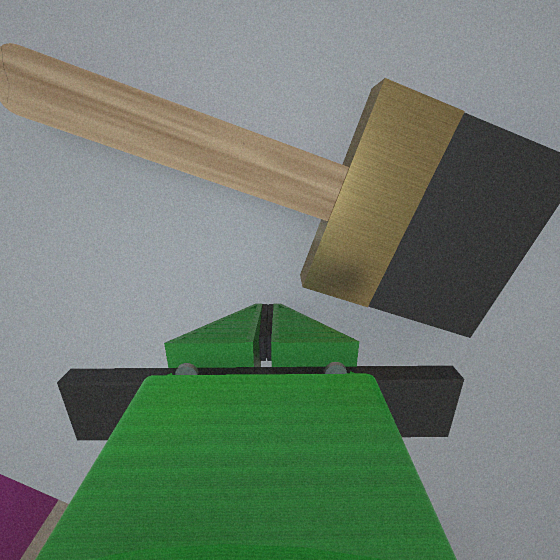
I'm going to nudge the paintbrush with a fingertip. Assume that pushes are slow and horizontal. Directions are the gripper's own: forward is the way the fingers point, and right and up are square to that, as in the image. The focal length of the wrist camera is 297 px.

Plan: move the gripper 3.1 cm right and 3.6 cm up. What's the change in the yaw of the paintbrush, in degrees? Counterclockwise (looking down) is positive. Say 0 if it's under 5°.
14
